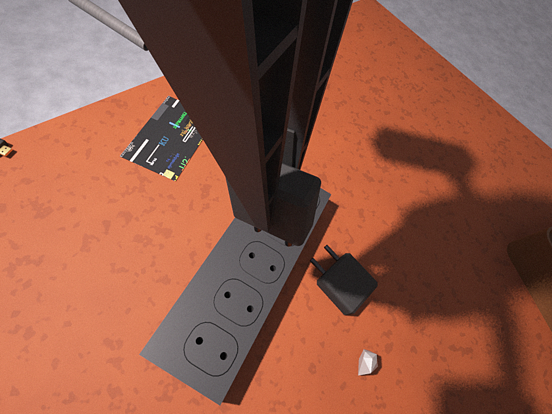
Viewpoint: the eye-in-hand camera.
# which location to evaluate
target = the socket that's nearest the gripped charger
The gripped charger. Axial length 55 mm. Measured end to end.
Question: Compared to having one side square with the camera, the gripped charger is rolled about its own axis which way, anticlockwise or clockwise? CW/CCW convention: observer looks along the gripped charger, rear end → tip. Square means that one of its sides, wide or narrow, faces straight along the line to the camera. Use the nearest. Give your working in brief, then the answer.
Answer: Across its tip, its midline runs from (254,227) to (292,245)
Square to the camera, that would run from (252,236) to (294,235)
So it's rolled about 29° clockwise
So: Clockwise
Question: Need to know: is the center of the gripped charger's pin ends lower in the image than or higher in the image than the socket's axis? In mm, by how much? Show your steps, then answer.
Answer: Tip at (273,236), socket at (262,261)
Gap along the axis ≈ 74.9 mm
Pushed straight in, it lands at (251,271)
Its miss has a component of 9.9 px toward the bottom of the picture
Scale that way ≈ 1.28 px/mm
Offset = 9.9 / 1.28 = 7.7 mm
So: Lower, 7.7 mm
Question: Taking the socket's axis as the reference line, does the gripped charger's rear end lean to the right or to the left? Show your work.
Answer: Tip at (273,236)
10 mm back along its center line: (273,227)
If it were straight, that would be at (277,229)
The difference has a component of 4.3 px to the left
At about 1.88 px/mm, that's 4.3 / 1.88 = 2.3 mm
Its rear end leans asin(2.3 / 10) = 13° that way, so its tip points to the right
So: Left
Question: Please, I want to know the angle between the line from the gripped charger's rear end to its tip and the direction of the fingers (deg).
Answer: 0°
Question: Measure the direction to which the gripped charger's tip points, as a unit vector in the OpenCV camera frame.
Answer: [0.00, 0.55, 0.84]
